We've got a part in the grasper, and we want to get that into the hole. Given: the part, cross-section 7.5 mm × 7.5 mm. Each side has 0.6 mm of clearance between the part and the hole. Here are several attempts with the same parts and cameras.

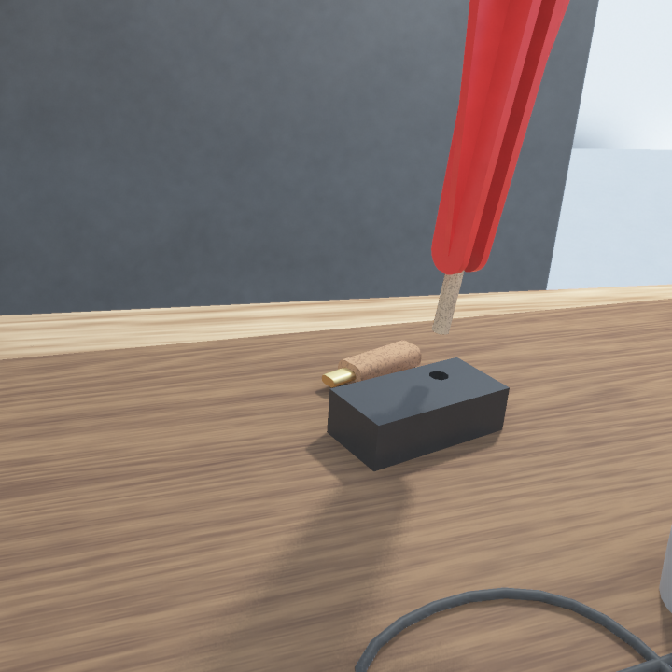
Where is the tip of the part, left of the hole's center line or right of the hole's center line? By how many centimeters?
Left, 0.19 cm
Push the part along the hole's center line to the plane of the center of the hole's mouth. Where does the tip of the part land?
[434, 375]

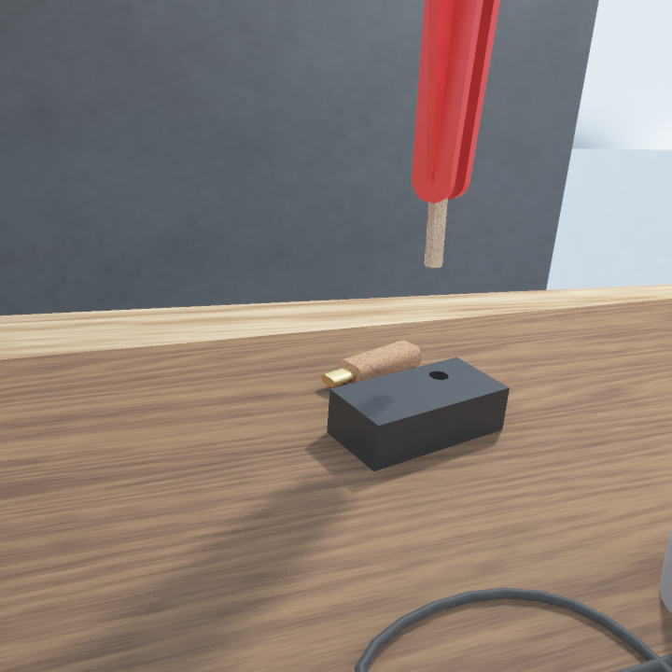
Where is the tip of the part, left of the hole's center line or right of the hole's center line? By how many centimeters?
Left, 0.85 cm
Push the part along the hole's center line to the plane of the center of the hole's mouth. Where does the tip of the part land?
[421, 366]

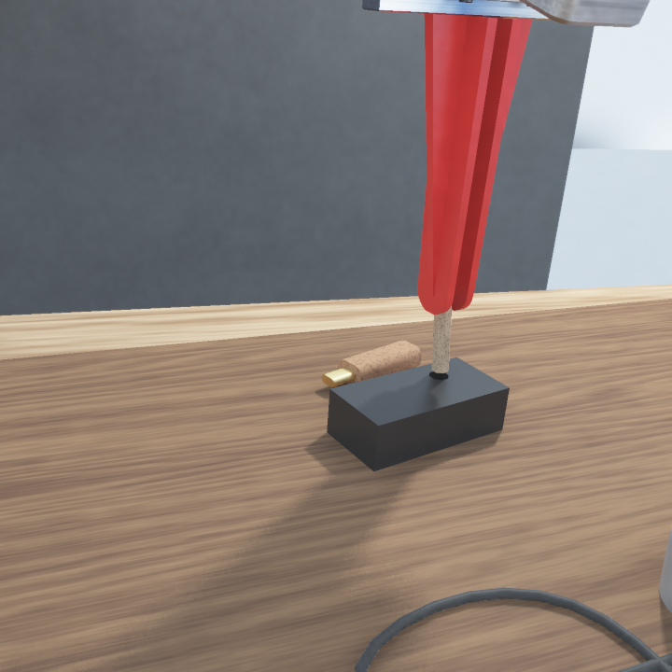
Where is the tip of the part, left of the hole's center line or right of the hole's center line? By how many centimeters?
Right, 0.02 cm
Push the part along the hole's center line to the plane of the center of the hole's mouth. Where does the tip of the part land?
[439, 374]

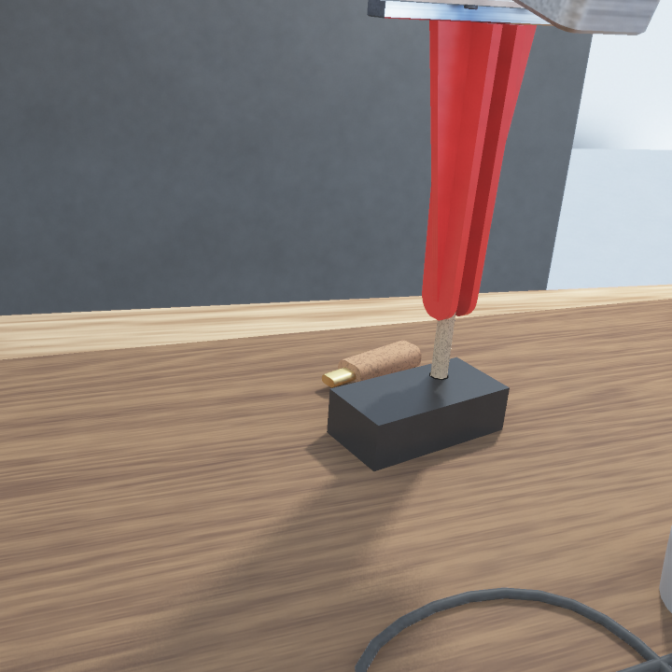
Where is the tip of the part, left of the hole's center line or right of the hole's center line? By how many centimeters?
0.00 cm
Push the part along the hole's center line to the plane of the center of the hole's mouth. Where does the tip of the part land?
[438, 375]

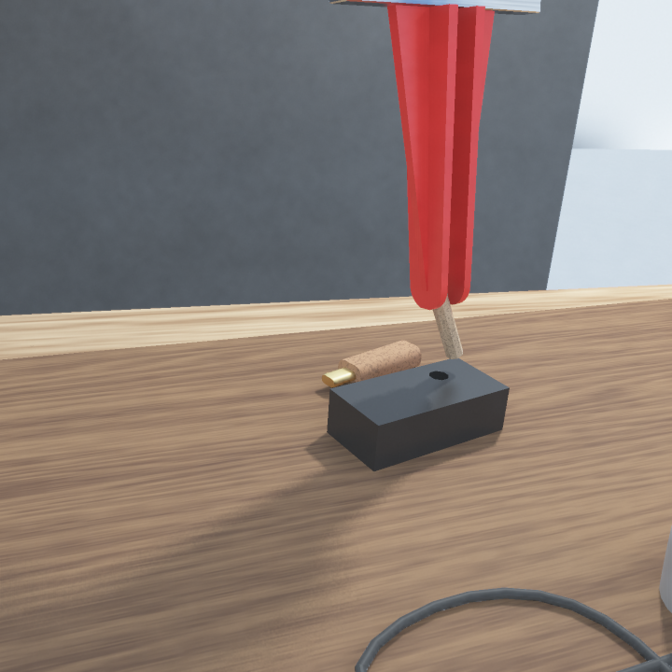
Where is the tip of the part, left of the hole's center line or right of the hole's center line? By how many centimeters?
Right, 0.57 cm
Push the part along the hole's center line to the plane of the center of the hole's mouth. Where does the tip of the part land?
[452, 369]

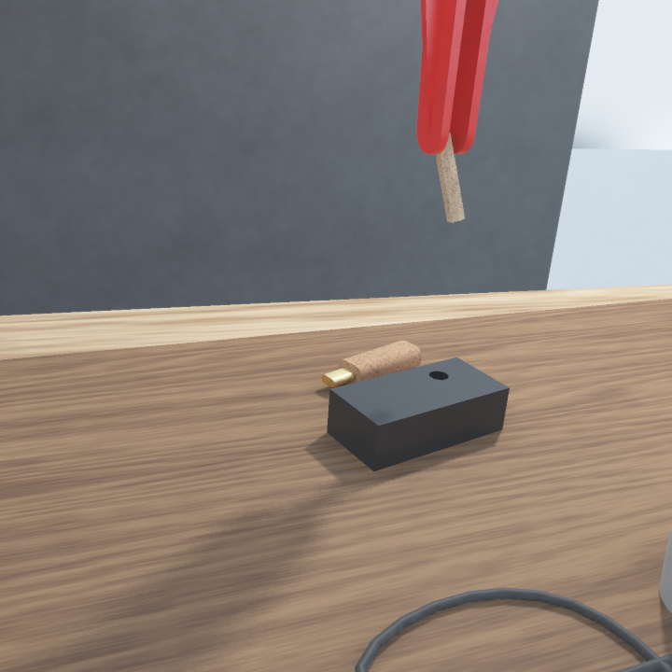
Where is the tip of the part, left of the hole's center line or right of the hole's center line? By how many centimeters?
Left, 0.14 cm
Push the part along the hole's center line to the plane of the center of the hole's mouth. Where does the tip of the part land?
[437, 365]
